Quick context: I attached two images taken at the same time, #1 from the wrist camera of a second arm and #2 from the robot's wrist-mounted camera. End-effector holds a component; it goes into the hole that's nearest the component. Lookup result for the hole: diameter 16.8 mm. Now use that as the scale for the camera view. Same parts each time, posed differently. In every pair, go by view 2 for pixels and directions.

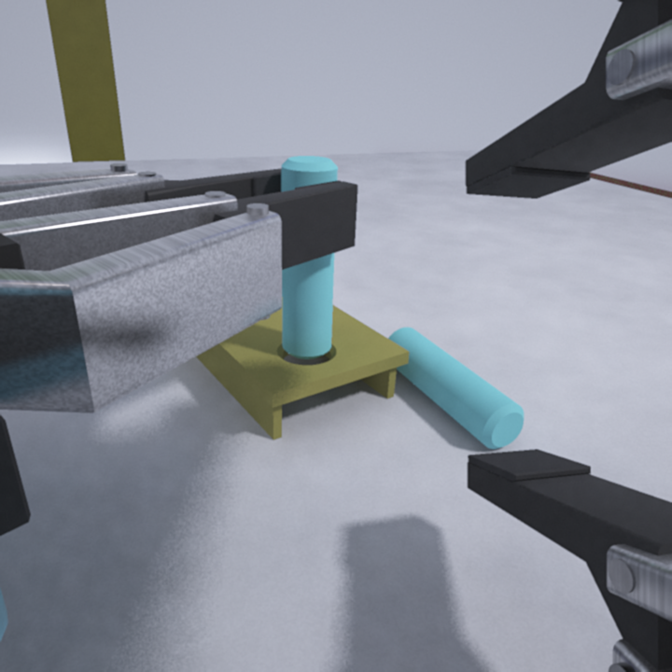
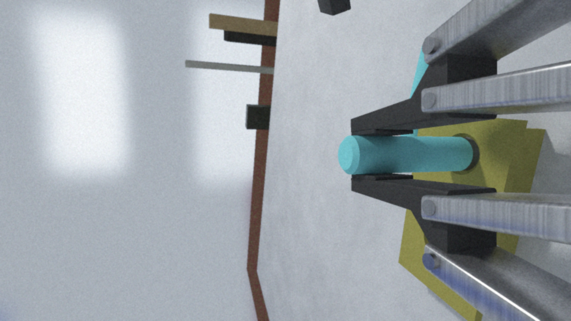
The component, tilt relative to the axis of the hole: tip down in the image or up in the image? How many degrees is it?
0°
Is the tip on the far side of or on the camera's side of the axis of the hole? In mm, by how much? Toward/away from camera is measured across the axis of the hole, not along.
0.0 mm
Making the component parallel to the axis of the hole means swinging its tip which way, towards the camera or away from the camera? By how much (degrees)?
0°
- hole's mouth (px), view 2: (460, 153)
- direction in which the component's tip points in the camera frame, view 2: [0.96, -0.01, 0.29]

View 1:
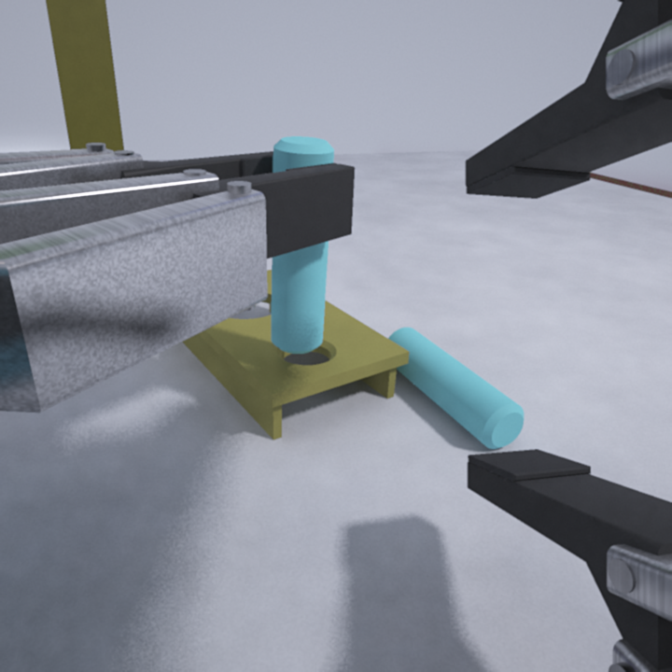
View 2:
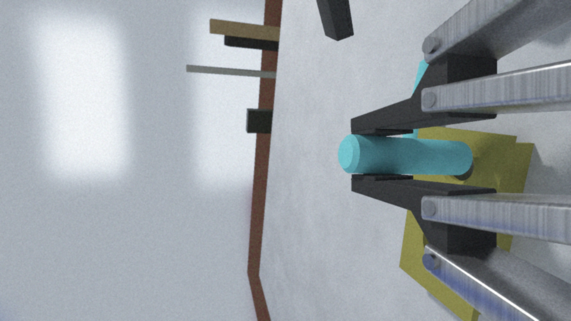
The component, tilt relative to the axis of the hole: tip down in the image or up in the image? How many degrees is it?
down, 2°
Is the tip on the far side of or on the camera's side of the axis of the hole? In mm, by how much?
camera's side, 8.2 mm
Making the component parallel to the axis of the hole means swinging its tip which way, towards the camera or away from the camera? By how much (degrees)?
0°
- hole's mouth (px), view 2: (456, 165)
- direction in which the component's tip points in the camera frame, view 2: [0.95, 0.03, 0.30]

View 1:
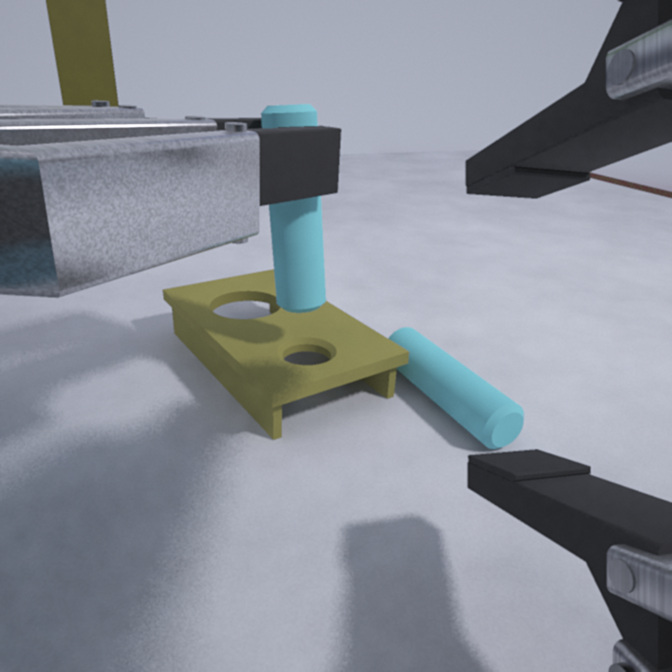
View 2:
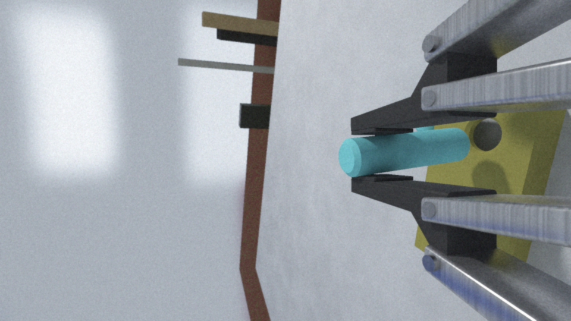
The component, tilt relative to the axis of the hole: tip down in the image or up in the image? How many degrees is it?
up, 6°
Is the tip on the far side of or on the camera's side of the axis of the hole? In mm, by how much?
far side, 1.6 mm
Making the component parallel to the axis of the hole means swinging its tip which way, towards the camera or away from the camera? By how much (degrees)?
towards, 1°
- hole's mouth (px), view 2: (482, 134)
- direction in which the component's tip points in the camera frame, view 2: [0.94, -0.11, 0.32]

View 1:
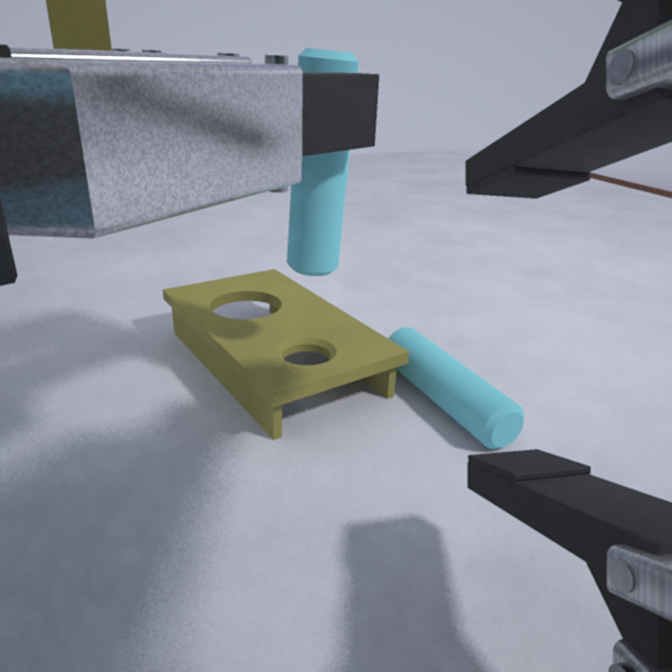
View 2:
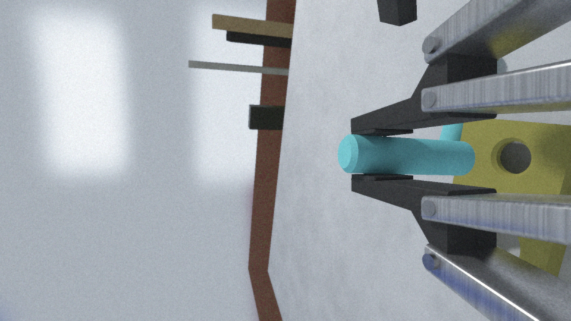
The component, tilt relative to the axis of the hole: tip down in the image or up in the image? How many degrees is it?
down, 3°
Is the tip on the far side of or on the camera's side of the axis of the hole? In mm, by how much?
far side, 1.9 mm
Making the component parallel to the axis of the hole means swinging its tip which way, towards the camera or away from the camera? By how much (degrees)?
away, 2°
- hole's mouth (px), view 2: (510, 157)
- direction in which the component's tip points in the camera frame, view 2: [0.96, 0.03, 0.26]
